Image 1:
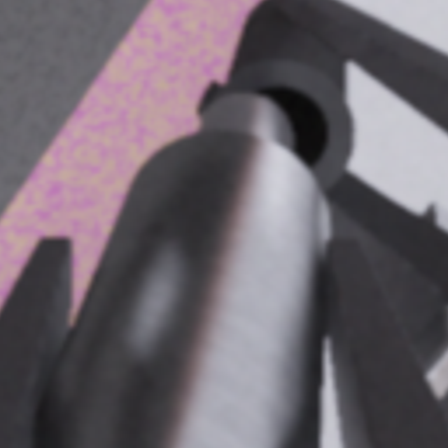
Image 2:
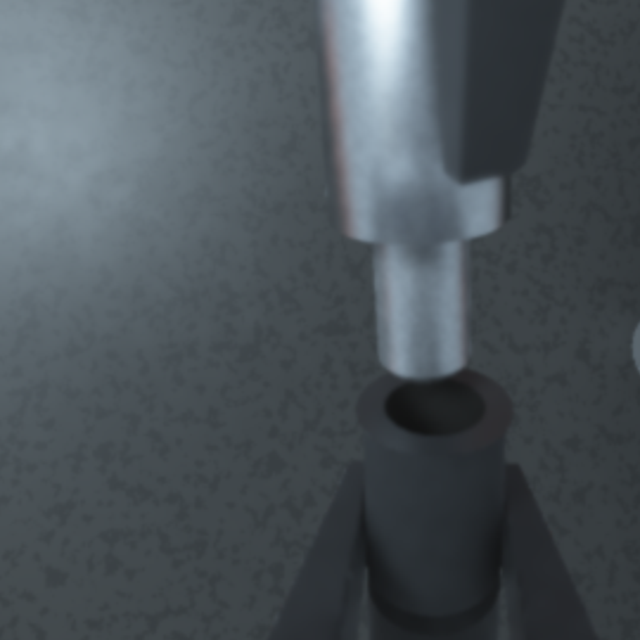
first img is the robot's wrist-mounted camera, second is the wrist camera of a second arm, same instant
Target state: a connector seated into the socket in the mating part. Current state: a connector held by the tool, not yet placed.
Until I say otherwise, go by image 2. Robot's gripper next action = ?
Swing the connector's tail end 2° to the right, pivoting on its tip. Shift the connector 1 mm to the right and 3 mm nearer to the camera. Then push it straight in.
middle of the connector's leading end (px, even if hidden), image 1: (246, 130)
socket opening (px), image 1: (280, 131)
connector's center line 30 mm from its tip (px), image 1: (188, 396)
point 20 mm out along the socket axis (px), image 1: (260, 265)
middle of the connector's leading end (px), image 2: (425, 364)
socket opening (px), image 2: (434, 405)
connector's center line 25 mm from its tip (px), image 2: (414, 78)
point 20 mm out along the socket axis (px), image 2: (436, 173)
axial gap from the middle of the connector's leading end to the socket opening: 2 mm
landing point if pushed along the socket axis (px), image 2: (425, 386)
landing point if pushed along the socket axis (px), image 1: (248, 119)
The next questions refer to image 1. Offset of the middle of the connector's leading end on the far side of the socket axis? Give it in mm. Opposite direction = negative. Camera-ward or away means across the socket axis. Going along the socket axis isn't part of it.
0
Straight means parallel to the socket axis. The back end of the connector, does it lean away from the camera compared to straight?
Yes
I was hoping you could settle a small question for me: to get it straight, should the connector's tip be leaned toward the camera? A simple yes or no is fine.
No
